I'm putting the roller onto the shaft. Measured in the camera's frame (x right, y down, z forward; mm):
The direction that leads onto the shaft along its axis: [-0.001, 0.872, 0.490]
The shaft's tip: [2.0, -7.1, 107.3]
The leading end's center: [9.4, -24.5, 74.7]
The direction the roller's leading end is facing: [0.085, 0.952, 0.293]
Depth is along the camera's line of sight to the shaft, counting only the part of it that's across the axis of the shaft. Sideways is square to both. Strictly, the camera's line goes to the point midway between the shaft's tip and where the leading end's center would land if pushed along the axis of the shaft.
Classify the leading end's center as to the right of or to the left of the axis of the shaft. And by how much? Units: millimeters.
right, 9 mm
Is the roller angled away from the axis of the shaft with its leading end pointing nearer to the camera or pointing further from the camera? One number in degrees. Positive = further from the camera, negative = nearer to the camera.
-12
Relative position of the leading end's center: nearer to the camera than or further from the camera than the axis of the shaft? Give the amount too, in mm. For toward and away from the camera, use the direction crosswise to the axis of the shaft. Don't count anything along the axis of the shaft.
nearer, 19 mm
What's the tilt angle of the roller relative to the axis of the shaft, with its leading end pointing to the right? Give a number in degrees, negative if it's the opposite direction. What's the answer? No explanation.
6
